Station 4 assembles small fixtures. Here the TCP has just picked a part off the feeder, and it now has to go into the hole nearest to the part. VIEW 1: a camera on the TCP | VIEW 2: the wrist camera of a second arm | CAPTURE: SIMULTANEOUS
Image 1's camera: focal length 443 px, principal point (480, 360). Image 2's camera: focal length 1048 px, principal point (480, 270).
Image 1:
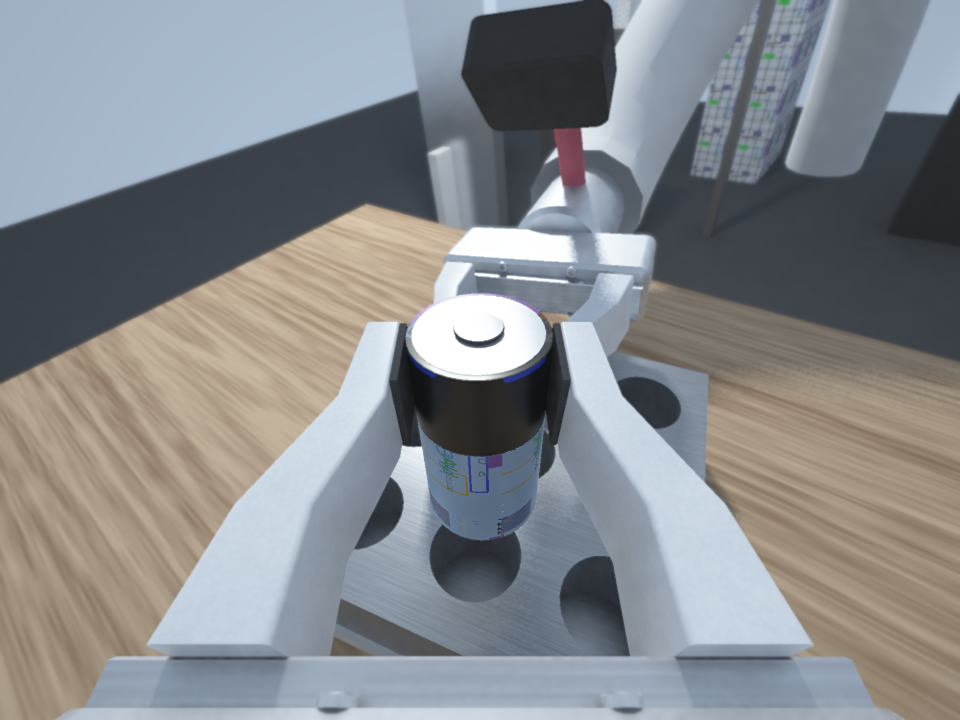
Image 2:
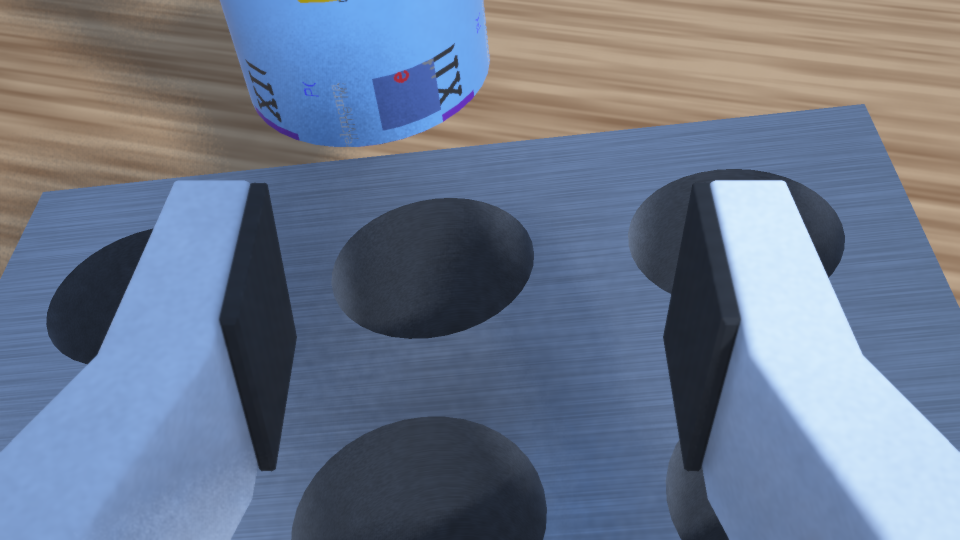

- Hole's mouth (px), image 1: (475, 552)
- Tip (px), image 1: (483, 490)
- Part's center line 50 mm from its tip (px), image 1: (479, 368)
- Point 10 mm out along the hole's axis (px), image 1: (475, 540)
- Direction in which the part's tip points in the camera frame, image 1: [0.02, 0.77, 0.64]
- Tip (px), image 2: (370, 71)
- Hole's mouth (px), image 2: (432, 263)
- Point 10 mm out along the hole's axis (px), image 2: (421, 217)
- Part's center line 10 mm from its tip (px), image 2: (356, 8)
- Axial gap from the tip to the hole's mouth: 40 mm
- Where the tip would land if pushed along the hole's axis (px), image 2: (419, 278)
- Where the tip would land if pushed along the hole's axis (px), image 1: (483, 546)
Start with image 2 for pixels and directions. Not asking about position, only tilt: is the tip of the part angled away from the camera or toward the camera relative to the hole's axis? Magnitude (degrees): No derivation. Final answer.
Away, 3.8 degrees
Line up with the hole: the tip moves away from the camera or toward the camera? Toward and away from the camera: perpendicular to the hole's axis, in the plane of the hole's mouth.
Away
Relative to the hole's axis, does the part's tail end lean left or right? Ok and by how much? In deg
Right, 1.5 degrees
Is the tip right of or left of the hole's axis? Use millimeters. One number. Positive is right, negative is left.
-3
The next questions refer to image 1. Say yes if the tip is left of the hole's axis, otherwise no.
No
